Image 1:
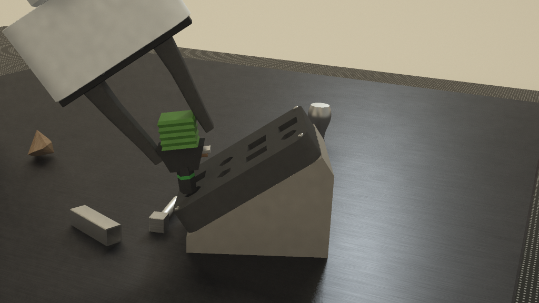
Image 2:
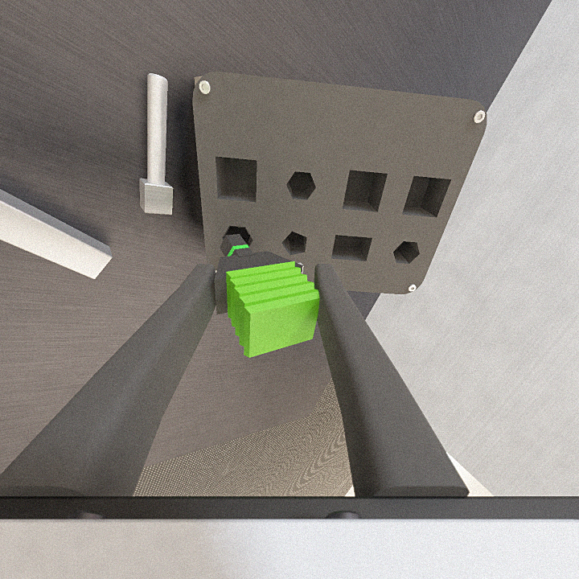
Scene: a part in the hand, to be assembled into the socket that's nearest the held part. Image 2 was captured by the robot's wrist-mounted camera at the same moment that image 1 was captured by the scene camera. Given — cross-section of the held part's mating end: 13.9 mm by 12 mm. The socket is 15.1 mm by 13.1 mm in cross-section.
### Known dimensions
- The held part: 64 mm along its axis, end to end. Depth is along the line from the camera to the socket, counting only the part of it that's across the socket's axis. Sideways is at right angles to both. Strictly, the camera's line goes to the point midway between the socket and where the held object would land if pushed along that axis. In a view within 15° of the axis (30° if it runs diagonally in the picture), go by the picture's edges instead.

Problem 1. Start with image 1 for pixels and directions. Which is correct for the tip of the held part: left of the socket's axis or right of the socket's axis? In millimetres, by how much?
Left, 2.6 mm

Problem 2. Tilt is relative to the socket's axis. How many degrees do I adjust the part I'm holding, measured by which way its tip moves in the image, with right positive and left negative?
24°

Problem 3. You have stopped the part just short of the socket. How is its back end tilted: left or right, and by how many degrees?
Right, 24°

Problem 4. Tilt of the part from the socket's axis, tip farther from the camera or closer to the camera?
Farther

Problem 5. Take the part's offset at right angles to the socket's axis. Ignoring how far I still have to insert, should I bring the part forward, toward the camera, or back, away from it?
I should bring it back.

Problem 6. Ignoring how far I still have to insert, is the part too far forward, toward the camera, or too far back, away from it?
It's too far forward.

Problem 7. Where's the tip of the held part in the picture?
(188, 190)

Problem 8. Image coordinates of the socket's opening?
(192, 191)

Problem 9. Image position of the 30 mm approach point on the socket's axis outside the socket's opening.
(171, 161)

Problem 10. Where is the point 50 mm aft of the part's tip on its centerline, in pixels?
(179, 132)

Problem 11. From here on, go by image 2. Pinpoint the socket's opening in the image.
(237, 239)

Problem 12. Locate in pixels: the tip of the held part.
(232, 244)

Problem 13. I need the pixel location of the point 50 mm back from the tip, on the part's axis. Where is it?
(269, 303)

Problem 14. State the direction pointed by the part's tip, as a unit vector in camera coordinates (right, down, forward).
[-0.43, -0.57, 0.70]

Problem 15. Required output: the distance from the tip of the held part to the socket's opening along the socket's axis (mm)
3.0 mm

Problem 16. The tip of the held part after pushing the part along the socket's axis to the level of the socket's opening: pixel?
(233, 242)

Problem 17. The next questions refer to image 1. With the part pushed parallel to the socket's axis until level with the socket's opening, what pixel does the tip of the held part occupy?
(190, 193)
